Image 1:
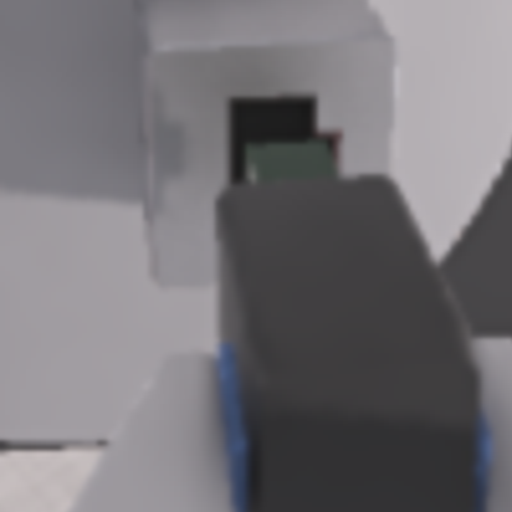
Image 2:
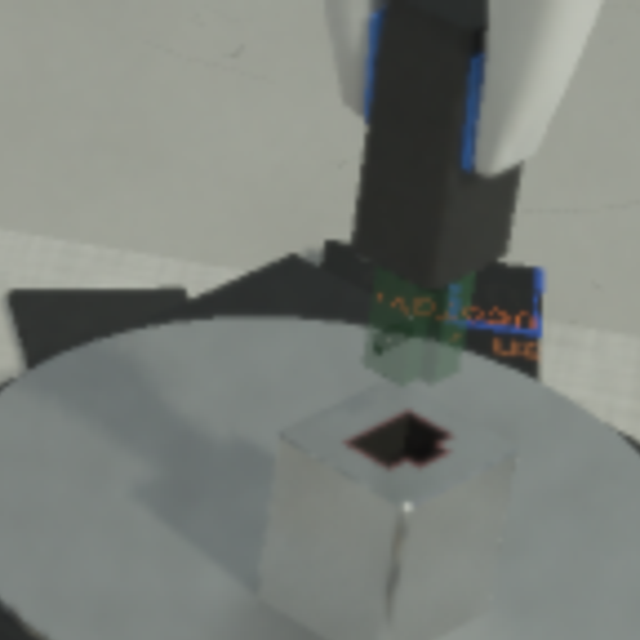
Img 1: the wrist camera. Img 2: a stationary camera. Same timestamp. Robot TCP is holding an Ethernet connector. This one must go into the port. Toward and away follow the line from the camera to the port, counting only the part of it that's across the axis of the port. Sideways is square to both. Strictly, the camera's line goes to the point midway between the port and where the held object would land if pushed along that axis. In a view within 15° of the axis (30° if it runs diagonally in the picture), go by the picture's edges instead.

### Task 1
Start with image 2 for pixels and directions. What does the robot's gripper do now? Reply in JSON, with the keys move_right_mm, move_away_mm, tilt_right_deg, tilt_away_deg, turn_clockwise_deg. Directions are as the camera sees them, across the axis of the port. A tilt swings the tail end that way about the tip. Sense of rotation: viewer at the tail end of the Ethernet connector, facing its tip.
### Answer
{"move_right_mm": 0.0, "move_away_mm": 0.1, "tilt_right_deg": 1, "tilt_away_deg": 0, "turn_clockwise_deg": 1}
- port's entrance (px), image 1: (272,167)
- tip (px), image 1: (286,209)
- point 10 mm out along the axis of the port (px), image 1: (284,203)
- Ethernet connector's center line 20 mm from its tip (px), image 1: (314,298)
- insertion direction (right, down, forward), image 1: [0.01, -0.48, 0.88]
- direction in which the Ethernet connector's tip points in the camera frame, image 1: [0.01, -0.48, 0.88]
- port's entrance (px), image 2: (399,439)
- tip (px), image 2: (411,362)
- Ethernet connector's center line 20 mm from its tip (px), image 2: (434,217)
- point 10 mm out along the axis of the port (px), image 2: (410,370)
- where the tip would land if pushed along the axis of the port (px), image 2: (399,440)
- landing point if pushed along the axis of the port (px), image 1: (272,168)
